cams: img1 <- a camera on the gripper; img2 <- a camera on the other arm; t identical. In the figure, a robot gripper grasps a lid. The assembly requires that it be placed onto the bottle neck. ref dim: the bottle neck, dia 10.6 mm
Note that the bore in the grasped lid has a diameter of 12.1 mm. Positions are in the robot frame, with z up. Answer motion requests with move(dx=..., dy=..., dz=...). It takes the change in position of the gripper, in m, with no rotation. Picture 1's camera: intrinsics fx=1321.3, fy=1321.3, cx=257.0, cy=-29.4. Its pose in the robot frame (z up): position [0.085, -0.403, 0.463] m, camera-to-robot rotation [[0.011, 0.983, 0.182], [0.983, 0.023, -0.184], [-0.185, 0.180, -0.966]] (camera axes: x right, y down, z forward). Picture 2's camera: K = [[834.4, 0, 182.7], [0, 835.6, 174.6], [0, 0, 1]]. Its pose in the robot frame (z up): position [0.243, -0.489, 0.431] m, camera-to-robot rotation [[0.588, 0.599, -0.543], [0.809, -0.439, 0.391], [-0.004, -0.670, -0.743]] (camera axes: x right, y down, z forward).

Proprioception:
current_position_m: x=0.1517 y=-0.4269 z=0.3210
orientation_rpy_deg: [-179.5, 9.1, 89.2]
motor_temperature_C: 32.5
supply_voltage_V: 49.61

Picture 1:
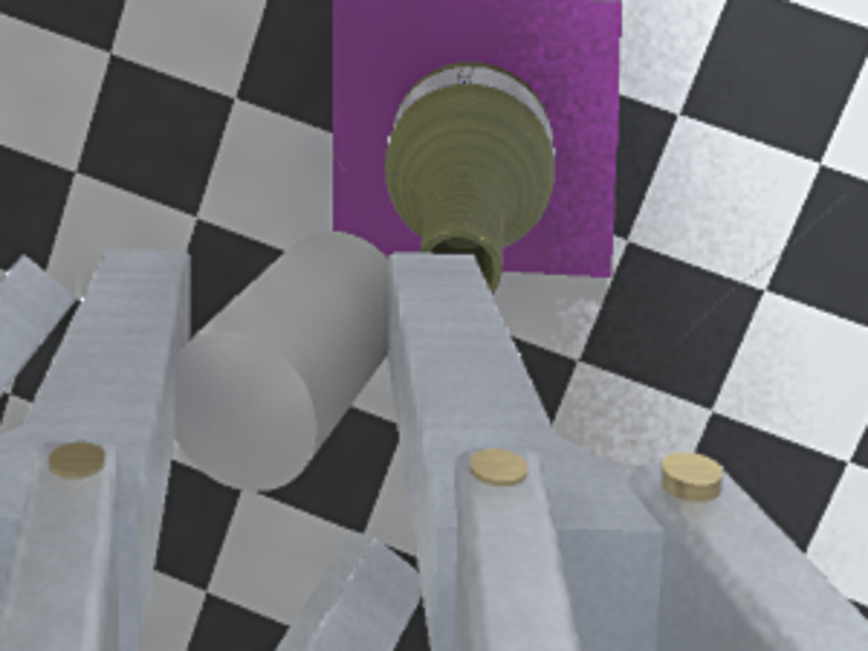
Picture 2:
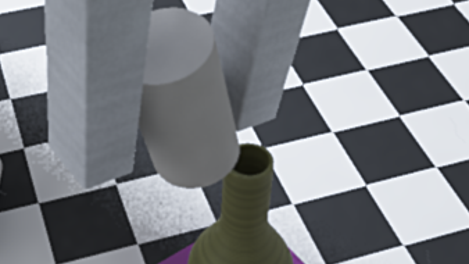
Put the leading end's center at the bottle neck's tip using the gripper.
move(dx=0.0000, dy=0.0139, dz=-0.0108)
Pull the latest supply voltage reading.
49.61 V
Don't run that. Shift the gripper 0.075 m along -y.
move(dx=0.0000, dy=-0.0750, dz=0.0000)
